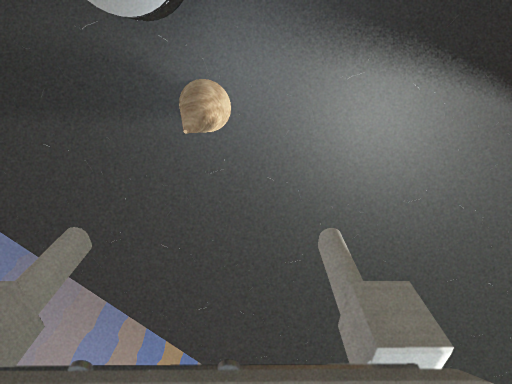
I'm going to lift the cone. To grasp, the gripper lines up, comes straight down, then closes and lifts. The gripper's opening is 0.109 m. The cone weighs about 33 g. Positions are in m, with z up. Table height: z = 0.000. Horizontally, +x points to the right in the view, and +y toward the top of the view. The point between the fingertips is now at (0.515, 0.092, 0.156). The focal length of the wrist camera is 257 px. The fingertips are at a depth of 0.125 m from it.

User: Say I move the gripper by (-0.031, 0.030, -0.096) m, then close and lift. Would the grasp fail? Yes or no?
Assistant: No

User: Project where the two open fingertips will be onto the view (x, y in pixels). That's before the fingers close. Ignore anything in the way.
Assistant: (107, 123) and (253, 125)

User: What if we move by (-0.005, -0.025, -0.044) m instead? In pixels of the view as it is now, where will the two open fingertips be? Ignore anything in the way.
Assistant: (130, 224) and (291, 225)

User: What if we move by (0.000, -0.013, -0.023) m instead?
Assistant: (120, 228) and (306, 229)

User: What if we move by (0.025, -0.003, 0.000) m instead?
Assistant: (145, 241) and (367, 242)

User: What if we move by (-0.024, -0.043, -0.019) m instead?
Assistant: (91, 272) and (266, 272)

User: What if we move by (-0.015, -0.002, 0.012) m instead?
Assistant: (43, 259) and (290, 259)

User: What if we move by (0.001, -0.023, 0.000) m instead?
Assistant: (106, 271) and (314, 271)

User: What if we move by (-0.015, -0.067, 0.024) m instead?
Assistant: (79, 366) and (285, 365)
